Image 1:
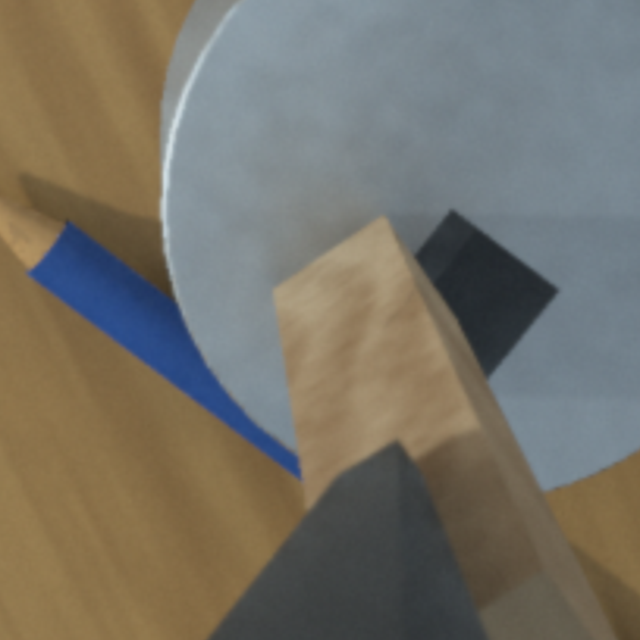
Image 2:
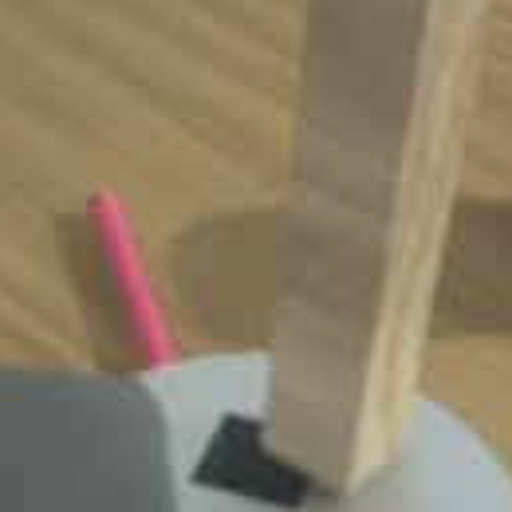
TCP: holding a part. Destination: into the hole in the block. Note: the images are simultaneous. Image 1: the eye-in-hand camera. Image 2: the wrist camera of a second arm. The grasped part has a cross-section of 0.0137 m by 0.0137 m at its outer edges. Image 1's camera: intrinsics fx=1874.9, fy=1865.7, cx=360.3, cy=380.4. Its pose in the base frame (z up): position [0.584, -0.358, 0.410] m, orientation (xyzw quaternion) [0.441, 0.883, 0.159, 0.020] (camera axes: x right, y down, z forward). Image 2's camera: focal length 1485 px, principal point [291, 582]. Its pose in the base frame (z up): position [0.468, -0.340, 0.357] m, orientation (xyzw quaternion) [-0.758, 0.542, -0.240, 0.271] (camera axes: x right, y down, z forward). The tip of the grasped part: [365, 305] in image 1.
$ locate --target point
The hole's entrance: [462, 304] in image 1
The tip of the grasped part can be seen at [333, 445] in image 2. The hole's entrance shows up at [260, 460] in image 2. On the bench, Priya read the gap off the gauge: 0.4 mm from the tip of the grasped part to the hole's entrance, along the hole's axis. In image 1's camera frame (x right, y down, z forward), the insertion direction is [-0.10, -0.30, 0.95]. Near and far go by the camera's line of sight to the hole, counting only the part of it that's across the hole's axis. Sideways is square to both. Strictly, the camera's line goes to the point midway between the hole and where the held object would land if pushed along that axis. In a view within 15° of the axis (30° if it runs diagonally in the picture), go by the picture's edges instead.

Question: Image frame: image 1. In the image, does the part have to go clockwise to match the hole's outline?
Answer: No.
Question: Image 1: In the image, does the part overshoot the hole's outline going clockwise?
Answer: Yes.
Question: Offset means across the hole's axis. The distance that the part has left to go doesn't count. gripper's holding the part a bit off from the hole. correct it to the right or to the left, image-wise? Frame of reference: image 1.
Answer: to the right
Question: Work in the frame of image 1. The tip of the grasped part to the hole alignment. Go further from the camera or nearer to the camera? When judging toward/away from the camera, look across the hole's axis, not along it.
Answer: Further
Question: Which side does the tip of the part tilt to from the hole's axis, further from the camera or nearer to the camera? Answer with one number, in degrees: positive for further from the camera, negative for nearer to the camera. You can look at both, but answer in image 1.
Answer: 1
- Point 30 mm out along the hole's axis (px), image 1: [515, 392]
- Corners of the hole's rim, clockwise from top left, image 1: [451, 208], [560, 290], [472, 398], [364, 319]
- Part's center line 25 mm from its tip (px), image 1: [389, 375]
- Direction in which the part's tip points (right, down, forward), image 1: [-0.08, -0.30, 0.95]
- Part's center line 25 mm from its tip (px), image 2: [357, 290]
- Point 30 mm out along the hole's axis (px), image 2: [274, 270]
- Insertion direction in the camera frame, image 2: [-0.07, 0.67, 0.74]
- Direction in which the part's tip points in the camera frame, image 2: [-0.09, 0.67, 0.73]
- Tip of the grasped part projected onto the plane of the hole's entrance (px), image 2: [333, 447]
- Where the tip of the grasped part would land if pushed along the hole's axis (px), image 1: [365, 304]
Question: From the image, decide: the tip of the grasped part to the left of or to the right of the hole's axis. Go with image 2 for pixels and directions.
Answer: Right
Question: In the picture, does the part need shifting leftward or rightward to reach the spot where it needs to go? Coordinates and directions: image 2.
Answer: It needs shifting leftward.
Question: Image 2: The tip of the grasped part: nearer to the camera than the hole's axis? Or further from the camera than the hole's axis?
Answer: Further
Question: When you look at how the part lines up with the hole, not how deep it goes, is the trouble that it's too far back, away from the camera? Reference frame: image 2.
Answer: Yes
